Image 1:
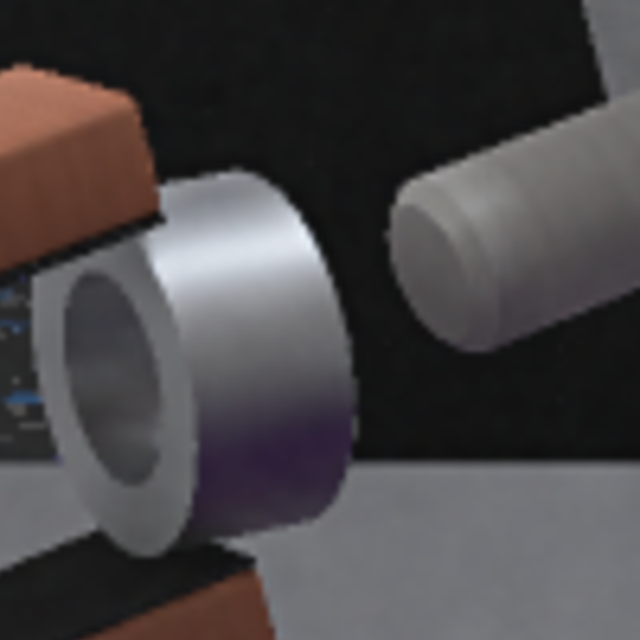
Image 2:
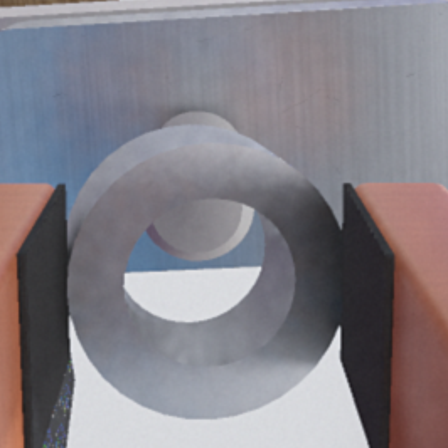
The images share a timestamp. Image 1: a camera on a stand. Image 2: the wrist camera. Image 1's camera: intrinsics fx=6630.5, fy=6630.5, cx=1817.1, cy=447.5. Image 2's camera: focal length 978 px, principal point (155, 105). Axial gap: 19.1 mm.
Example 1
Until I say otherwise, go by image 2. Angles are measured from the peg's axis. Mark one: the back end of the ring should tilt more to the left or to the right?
left

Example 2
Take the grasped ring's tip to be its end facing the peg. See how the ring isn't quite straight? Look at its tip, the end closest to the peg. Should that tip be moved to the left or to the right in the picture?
Right

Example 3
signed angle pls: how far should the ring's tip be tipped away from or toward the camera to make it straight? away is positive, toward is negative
-3°

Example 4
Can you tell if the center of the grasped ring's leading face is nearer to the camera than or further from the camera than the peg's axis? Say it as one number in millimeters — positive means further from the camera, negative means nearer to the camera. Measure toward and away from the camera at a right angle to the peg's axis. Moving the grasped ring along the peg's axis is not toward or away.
+0.4
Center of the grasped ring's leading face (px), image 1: (270, 346)
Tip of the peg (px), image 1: (430, 273)
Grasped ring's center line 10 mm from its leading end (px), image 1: (177, 365)
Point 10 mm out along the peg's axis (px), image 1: (345, 307)
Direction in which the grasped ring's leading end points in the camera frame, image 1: [0.77, -0.19, 0.61]
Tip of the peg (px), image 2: (196, 209)
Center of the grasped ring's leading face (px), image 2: (190, 248)
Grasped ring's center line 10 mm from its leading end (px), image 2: (201, 268)
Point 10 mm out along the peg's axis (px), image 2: (195, 227)
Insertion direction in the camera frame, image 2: [0.05, -0.17, 0.98]
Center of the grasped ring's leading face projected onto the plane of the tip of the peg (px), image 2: (191, 211)
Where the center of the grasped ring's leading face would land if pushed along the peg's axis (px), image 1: (433, 280)

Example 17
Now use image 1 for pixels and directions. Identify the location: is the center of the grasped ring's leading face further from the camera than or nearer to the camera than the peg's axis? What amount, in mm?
Nearer, 0.1 mm
